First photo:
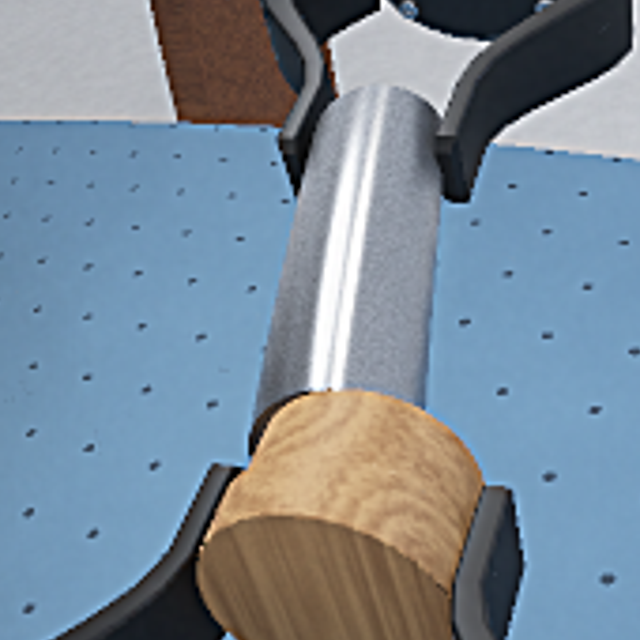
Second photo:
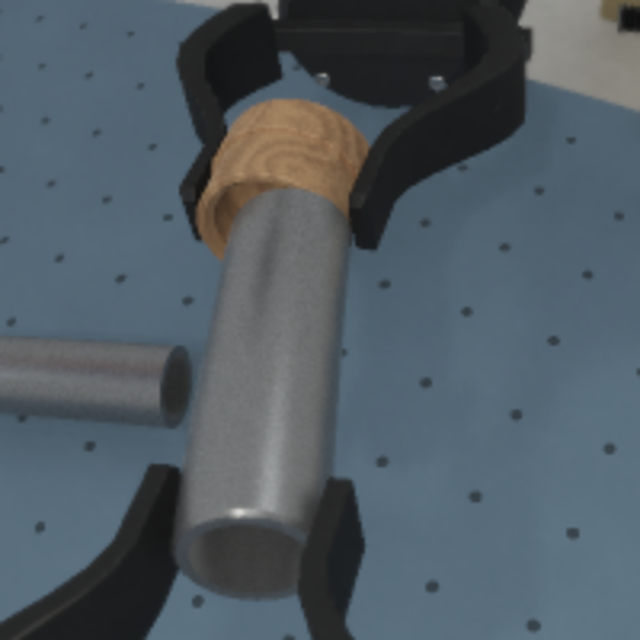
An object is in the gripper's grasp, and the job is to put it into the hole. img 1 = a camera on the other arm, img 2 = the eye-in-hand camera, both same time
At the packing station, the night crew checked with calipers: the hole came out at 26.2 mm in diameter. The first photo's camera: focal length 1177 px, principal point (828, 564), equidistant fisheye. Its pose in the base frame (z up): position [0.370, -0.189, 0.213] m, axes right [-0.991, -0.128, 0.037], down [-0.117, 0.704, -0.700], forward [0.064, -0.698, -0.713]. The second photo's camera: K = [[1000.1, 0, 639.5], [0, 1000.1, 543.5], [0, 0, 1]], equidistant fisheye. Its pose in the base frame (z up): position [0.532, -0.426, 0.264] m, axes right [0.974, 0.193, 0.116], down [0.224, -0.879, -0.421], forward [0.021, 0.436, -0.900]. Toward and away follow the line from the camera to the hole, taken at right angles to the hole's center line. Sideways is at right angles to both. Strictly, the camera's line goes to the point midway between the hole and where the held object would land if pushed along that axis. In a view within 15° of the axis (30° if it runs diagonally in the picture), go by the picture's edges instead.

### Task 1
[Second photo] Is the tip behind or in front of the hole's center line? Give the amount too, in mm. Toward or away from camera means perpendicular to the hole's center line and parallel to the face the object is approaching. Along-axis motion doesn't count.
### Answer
4.2 mm in front

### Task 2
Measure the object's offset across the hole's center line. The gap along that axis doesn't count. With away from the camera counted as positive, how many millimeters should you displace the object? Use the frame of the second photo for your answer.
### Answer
4.2 mm

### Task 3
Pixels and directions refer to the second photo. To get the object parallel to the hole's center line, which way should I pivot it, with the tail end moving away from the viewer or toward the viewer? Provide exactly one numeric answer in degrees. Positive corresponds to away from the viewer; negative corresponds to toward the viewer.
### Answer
9

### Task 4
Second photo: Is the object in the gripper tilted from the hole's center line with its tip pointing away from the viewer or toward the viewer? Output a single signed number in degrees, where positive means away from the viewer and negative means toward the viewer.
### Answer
9

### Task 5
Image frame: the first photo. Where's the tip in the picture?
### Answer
(335, 452)

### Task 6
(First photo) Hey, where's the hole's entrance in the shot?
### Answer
(372, 475)

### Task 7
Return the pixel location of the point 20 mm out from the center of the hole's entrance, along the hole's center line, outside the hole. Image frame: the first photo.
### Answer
(407, 381)

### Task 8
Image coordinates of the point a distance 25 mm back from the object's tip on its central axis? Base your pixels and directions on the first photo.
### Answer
(350, 333)

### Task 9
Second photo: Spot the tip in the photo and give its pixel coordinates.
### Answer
(290, 237)

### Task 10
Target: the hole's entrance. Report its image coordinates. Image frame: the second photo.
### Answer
(268, 232)

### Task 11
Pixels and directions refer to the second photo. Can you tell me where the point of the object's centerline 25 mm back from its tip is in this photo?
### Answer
(277, 319)

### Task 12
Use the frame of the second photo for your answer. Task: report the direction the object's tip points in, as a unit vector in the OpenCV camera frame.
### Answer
[-0.14, -0.83, 0.54]

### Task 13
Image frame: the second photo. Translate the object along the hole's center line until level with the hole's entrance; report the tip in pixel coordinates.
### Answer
(294, 228)

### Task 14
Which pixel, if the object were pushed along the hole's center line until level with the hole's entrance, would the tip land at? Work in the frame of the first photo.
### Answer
(329, 466)

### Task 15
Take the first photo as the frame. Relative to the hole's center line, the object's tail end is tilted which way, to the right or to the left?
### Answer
left

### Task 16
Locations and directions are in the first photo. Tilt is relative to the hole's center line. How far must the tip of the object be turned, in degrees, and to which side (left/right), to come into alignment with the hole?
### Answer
12 degrees, left

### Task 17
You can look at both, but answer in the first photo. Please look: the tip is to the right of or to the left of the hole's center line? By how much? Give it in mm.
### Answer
6.2 mm left
